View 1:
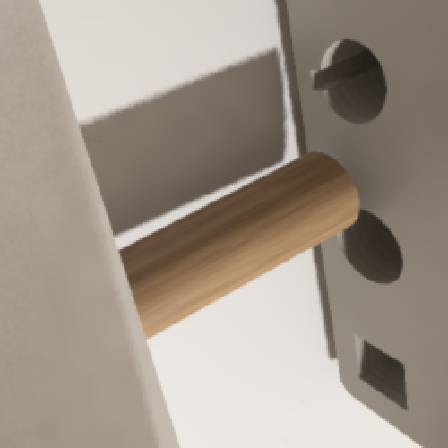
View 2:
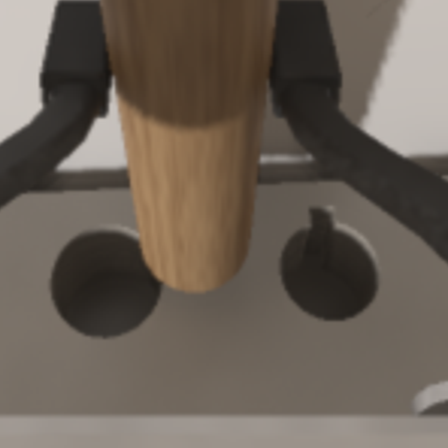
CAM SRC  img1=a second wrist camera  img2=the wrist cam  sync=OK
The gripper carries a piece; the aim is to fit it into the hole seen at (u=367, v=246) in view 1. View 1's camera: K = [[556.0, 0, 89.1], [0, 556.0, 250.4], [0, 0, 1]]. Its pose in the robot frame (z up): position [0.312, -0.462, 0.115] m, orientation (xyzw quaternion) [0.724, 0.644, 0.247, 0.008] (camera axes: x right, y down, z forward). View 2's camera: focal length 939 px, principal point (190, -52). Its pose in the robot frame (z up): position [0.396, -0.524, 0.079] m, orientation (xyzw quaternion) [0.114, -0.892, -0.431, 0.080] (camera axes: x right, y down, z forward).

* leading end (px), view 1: (325, 190)
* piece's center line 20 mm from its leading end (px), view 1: (256, 228)
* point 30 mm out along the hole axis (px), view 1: (263, 301)
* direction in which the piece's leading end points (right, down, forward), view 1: [0.87, -0.44, 0.22]
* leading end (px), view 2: (195, 236)
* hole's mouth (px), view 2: (106, 279)
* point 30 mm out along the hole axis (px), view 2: (92, 212)
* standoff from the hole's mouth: 6 mm
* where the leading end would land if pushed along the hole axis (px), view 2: (195, 247)
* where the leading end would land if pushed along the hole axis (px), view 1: (344, 181)
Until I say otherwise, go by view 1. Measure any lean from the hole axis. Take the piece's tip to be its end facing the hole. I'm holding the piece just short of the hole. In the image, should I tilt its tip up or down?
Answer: Down
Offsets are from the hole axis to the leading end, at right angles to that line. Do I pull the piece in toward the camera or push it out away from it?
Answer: Push it out away from the camera, 5 mm.
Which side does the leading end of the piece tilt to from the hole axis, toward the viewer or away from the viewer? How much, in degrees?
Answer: away, 1 deg
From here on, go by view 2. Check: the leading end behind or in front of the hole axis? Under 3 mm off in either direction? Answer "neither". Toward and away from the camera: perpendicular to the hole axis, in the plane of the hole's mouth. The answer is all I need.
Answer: behind
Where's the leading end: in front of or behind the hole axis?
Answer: behind
